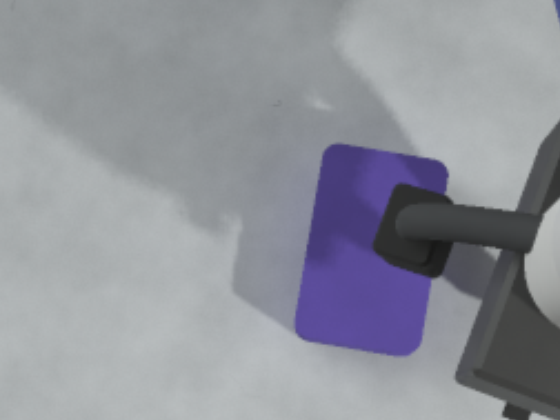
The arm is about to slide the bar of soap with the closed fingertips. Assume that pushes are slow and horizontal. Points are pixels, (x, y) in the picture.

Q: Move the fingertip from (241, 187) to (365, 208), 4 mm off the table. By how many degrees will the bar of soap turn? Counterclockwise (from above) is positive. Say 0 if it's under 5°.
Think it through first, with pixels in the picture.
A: In the picture, it goes mostly right.
The center of mass is at (370, 251).
The push's line passes above the center of mass.
Pushing right, above the center of mass, turns it clockwise.
Answer: -28
